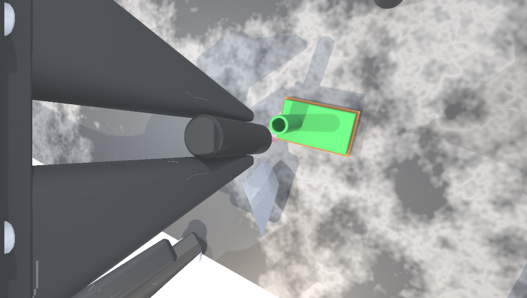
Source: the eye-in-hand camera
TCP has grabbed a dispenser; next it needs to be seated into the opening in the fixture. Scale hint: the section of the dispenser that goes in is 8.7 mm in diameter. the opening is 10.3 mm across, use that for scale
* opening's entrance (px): (278, 125)
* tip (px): (276, 140)
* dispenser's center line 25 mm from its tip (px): (262, 139)
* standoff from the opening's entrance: 43.2 mm
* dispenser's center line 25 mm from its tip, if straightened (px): (261, 144)

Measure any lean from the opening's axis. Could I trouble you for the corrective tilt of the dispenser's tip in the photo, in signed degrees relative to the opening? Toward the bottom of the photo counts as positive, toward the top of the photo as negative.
-5.8°

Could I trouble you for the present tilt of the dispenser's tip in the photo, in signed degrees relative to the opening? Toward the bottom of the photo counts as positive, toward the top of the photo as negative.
+5.8°

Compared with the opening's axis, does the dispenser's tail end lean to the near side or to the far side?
near side

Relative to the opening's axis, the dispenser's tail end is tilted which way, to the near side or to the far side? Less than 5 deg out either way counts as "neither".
neither

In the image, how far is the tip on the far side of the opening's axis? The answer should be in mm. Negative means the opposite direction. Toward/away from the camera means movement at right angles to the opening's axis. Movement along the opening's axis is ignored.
-10.3

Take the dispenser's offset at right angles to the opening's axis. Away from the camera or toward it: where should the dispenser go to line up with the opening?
Away from it
